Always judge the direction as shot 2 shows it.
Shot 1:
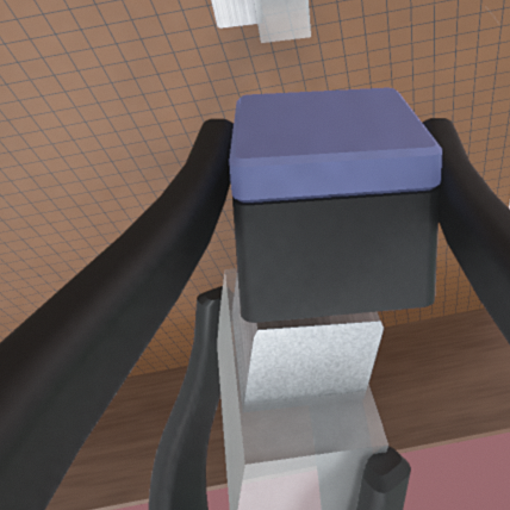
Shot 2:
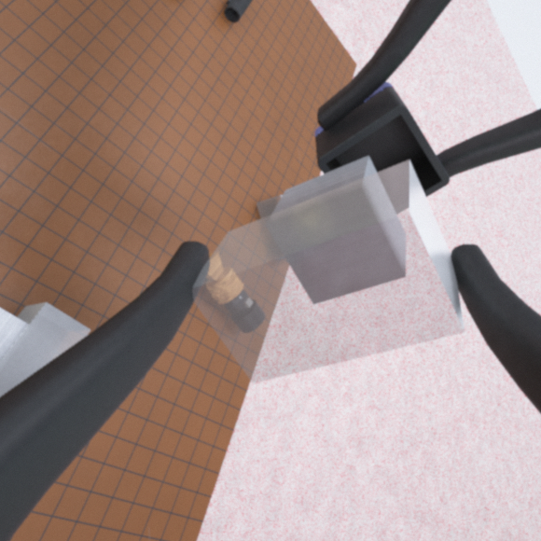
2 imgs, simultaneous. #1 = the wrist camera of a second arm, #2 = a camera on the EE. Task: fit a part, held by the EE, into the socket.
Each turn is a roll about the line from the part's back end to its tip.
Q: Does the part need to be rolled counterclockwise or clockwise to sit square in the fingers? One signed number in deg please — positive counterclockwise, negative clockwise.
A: -27
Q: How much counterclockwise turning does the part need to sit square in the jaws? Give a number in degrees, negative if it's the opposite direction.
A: -27
